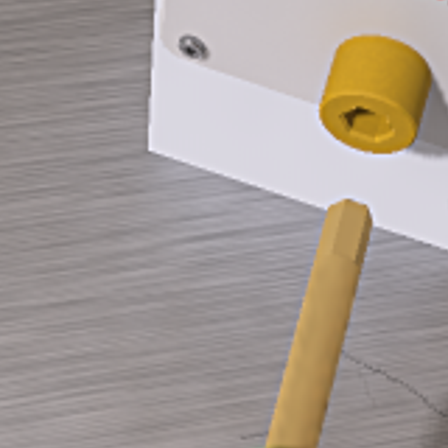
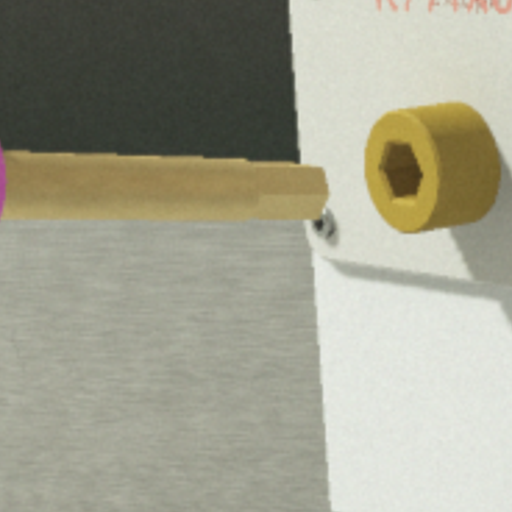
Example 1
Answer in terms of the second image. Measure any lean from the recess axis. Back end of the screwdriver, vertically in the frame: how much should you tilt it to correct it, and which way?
9°, down

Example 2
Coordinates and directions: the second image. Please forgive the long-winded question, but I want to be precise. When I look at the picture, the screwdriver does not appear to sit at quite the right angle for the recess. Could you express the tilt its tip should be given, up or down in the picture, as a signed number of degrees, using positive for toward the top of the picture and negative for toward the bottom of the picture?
+9°

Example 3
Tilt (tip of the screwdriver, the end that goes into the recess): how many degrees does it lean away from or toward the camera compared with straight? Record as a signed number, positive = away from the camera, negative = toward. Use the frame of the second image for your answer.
2°

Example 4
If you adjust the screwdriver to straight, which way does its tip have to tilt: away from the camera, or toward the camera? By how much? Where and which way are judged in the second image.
Toward the camera, 2 degrees

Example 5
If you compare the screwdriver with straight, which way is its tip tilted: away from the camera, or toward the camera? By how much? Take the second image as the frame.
Away from the camera, 2 degrees

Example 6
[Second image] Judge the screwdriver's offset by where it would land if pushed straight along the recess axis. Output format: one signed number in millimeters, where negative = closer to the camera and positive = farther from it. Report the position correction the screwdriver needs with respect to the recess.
1

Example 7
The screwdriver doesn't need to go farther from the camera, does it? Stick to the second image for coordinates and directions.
Yes, it does.

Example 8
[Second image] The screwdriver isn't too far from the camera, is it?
No, it isn't.
